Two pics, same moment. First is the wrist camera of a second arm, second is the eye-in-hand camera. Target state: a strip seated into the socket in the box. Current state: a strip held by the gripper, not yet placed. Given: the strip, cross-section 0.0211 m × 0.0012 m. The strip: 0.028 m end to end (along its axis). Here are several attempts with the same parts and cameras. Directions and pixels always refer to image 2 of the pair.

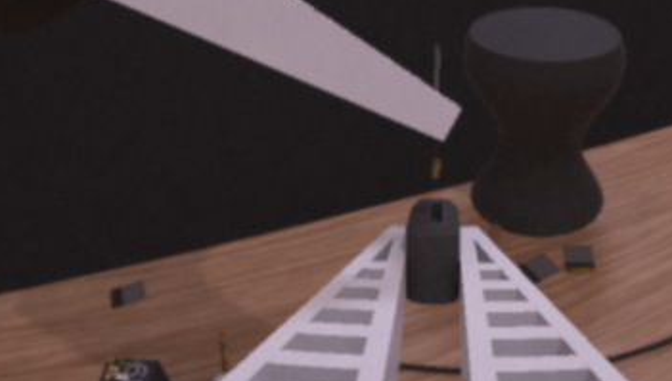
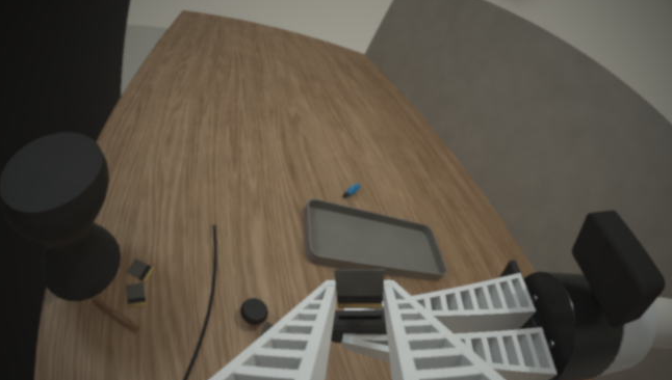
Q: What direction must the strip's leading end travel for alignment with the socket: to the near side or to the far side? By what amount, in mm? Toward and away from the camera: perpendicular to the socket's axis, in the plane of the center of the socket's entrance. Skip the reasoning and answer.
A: 0.0 mm
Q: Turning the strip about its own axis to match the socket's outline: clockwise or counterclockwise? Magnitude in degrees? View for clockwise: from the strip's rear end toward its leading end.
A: 0 degrees
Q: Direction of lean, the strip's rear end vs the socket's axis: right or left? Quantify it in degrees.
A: 0 degrees
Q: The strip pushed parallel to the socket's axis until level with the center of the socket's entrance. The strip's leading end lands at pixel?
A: (360, 317)
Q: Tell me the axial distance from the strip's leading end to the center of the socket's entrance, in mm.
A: 9.3

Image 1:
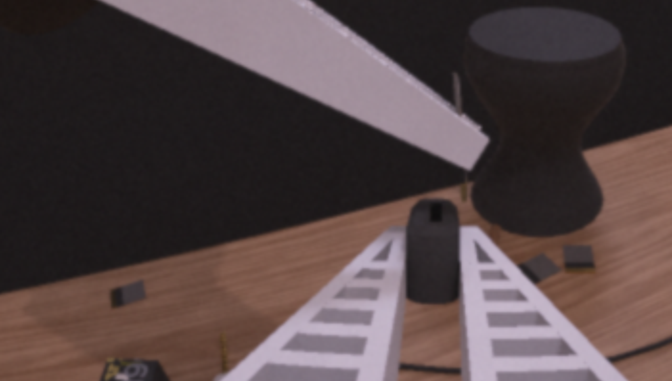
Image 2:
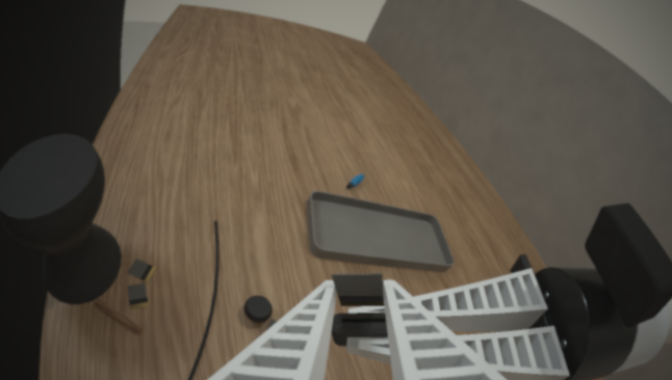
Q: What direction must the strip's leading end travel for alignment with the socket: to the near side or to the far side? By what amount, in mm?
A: 6.7 mm to the near side
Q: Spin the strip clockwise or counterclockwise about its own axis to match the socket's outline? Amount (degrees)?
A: 3 degrees counterclockwise
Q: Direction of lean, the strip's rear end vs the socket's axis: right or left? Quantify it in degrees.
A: 4 degrees left
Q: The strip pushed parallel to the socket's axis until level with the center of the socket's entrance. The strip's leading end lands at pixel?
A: (362, 308)
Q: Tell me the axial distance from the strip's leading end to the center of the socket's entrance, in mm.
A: 3.3

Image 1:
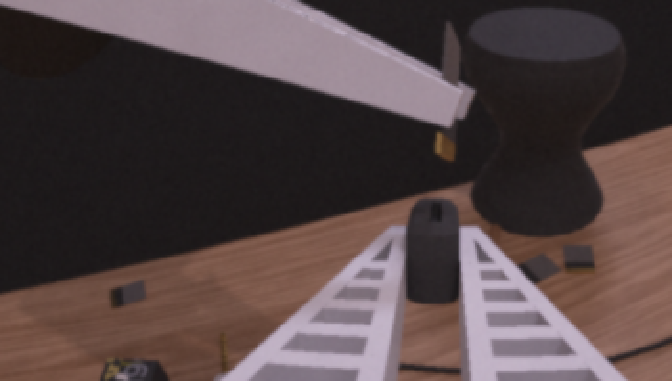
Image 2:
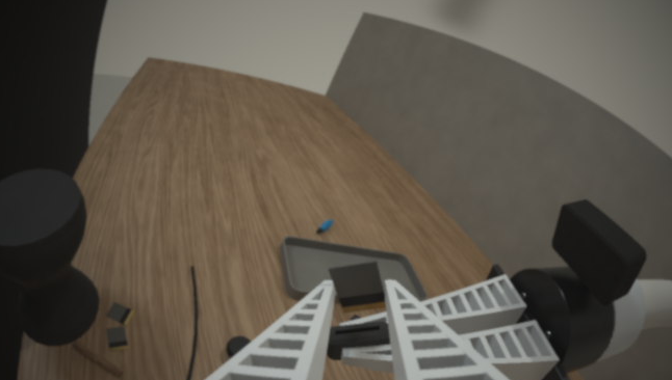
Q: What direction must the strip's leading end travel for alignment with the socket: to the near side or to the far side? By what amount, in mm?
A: 2.4 mm to the near side
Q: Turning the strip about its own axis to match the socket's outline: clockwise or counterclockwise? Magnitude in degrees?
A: 9 degrees counterclockwise
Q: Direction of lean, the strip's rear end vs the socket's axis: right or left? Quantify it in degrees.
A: 11 degrees left
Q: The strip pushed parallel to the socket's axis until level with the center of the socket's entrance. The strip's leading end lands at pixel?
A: (365, 326)
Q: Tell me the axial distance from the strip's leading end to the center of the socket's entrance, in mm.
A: 13.0

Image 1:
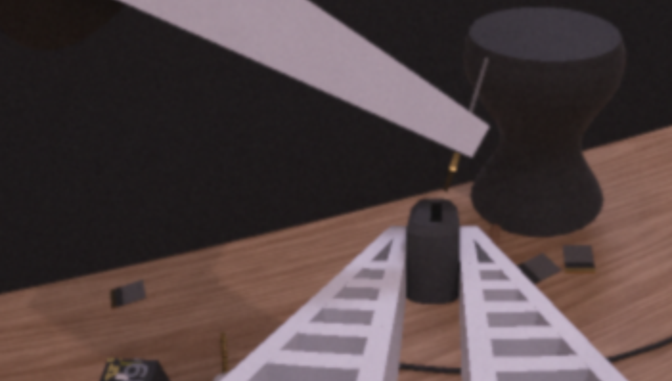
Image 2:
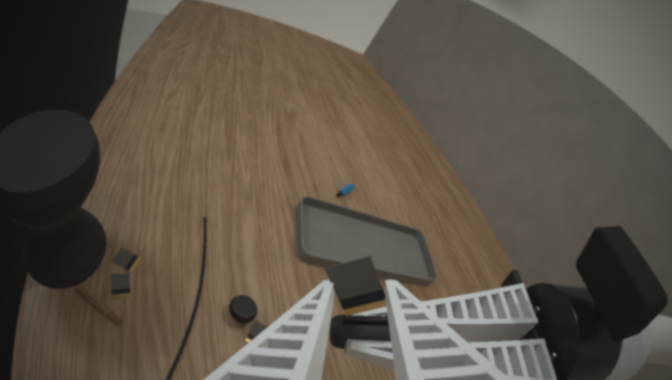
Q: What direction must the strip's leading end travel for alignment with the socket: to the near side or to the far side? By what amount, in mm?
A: 2.8 mm to the near side
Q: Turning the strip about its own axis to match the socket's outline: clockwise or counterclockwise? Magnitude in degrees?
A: 0 degrees
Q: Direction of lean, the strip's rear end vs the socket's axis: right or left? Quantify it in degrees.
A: 25 degrees left
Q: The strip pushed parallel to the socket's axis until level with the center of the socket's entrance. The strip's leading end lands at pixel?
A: (366, 317)
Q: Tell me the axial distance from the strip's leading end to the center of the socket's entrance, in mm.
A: 6.9

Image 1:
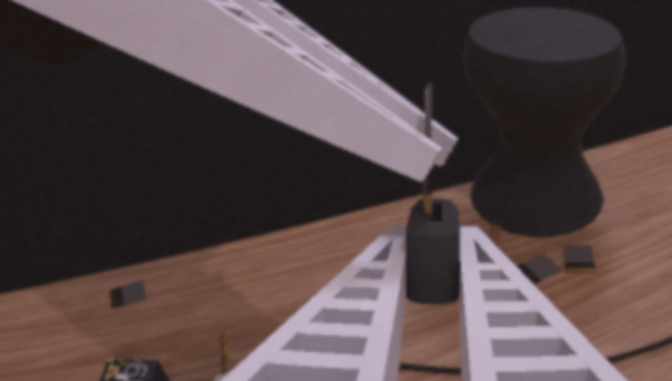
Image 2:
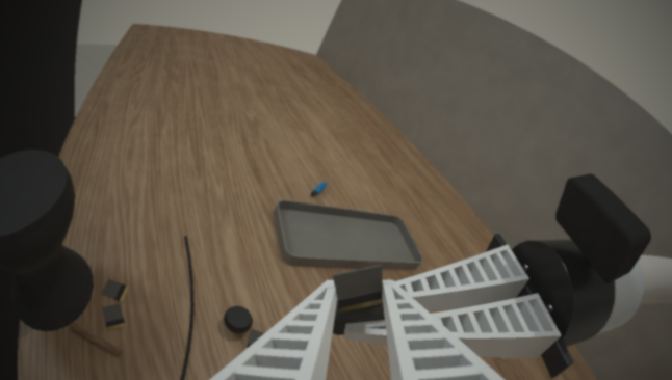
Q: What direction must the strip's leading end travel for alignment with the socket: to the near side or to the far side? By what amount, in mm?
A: 2.1 mm to the far side
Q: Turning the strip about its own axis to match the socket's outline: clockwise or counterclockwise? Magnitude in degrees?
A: 3 degrees clockwise
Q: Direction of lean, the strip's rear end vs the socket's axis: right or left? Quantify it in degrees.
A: 4 degrees left
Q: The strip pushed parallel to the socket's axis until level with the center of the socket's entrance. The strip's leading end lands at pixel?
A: (361, 308)
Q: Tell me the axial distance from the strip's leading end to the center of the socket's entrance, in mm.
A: 0.8
